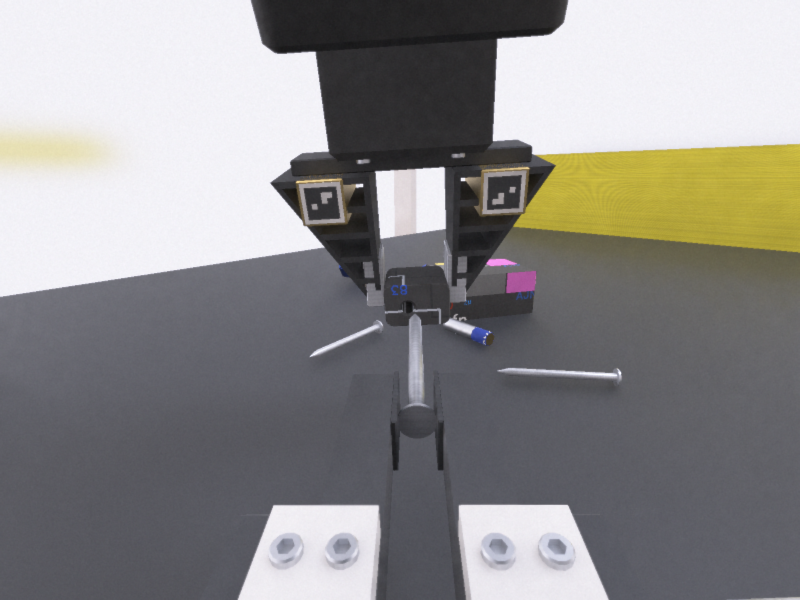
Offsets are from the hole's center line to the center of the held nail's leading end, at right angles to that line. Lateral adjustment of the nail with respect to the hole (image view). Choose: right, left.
Left

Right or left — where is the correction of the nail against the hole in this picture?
Left

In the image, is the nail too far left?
No

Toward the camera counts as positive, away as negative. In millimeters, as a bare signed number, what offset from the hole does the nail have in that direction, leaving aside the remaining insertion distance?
-1.8

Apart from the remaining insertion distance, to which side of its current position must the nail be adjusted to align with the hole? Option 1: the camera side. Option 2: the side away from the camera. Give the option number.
1
